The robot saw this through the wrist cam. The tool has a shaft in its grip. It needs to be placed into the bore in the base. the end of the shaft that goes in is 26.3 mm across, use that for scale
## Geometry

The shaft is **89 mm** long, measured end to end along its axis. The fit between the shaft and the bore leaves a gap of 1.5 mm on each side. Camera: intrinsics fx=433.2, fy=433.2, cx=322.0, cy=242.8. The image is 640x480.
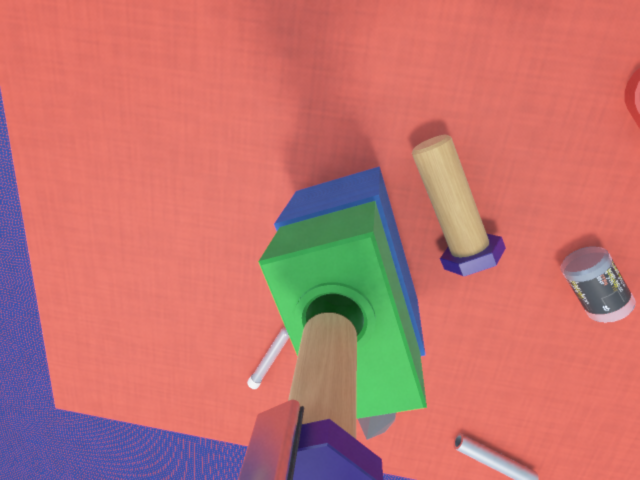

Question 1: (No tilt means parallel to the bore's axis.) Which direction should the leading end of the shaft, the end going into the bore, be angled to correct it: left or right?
right
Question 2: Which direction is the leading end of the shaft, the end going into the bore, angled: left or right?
left
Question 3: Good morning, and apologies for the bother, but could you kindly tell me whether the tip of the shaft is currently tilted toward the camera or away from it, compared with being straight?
Away
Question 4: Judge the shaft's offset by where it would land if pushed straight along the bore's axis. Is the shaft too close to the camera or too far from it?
Too far
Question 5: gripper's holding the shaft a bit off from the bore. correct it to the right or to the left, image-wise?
to the right
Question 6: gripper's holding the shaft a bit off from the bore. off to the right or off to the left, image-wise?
to the left
